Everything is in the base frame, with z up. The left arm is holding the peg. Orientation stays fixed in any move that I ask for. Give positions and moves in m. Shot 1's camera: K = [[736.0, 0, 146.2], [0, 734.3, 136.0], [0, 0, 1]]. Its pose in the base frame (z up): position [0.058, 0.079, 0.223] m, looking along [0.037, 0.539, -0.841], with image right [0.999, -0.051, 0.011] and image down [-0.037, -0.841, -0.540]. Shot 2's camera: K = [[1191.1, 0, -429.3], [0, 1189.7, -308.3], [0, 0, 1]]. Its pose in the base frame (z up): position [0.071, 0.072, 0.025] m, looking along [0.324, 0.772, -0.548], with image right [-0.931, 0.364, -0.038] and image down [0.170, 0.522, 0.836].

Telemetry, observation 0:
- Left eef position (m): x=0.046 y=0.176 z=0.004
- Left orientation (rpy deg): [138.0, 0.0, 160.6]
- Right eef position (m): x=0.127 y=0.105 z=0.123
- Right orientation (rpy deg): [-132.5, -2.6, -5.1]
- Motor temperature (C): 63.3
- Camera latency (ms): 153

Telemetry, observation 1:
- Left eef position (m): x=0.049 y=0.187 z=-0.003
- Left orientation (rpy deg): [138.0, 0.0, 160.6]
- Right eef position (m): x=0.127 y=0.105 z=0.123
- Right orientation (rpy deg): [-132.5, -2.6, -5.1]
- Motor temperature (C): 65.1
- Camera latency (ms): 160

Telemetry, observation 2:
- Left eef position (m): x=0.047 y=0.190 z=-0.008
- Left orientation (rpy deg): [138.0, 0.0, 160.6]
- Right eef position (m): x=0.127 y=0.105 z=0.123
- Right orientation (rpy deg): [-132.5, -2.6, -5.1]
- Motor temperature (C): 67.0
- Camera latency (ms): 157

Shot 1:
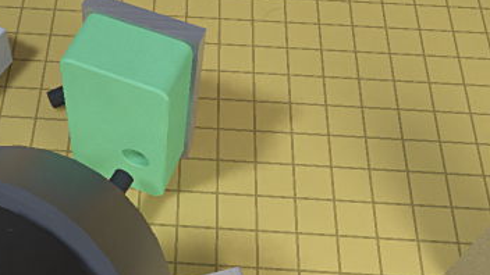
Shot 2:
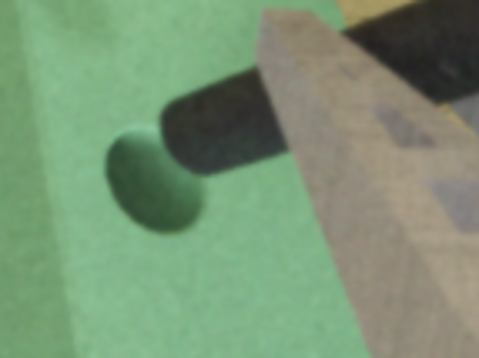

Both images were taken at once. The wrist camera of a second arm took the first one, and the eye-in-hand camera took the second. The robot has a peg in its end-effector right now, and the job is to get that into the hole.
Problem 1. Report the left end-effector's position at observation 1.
x=0.049 y=0.187 z=-0.003
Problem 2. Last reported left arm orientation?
[138.0, 0.0, 160.6]
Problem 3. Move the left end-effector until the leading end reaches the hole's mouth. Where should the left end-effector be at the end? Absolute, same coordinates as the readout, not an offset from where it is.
x=0.051 y=0.195 z=-0.005
